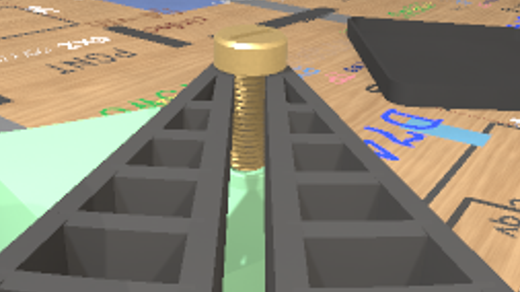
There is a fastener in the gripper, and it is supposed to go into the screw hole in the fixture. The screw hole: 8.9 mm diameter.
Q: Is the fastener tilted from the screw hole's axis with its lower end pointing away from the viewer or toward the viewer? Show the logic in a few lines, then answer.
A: If it were straight, the fastener would be seen about 67° from end-on
It's seen about 63° from end-on
Its top leans 67 - 63 = 4° toward the viewer, so its lower end points away from the viewer
Answer: away
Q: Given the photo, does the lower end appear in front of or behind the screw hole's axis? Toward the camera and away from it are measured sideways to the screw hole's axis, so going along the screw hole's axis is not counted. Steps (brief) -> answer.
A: Lower end at (247, 163), screw hole at (247, 166)
Gap along the axis ≈ 7.5 mm
Pushed straight in, it lands at (244, 194)
Its miss has a component of 27.5 px toward the viewer
Scale that way ≈ 1.78 px/mm
Offset = 27.5 / 1.78 = 15.4 mm
Answer: in front
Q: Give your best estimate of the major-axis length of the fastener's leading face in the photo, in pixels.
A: 35 px
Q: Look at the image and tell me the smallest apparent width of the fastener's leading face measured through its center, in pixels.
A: 16 px
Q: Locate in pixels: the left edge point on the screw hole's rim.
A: (229, 165)
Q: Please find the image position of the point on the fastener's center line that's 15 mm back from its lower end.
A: (249, 100)
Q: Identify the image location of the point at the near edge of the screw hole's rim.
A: (247, 174)
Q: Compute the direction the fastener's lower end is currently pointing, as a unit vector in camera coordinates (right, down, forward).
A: [-0.03, 0.98, 0.21]
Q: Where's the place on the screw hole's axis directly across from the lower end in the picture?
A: (250, 138)
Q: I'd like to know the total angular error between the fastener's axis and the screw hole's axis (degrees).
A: 5°
